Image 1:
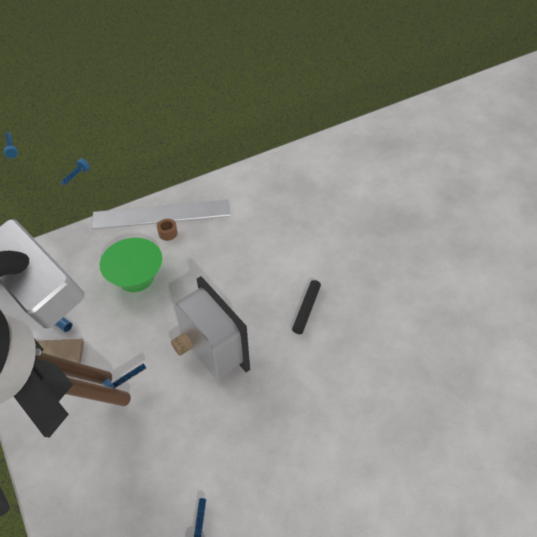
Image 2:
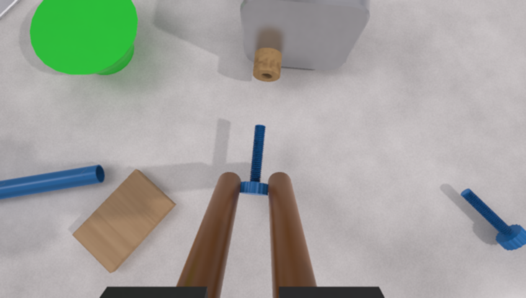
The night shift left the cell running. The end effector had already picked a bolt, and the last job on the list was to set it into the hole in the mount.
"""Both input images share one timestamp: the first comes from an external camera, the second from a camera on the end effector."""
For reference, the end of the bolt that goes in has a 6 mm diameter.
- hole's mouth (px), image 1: (175,348)
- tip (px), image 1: (144,365)
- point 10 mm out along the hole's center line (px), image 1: (165,354)
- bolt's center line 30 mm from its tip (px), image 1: (113,385)
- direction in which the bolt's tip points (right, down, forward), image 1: [0.79, -0.49, 0.37]
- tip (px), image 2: (260,126)
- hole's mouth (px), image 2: (266,76)
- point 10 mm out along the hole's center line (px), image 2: (264,92)
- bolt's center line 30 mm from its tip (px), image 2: (254,182)
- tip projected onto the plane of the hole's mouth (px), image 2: (265,74)
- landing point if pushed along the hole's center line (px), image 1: (174,346)

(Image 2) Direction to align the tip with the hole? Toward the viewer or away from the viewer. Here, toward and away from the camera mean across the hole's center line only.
away

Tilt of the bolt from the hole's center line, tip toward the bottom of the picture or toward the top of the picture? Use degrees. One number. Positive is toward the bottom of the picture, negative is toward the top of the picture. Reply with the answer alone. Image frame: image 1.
0
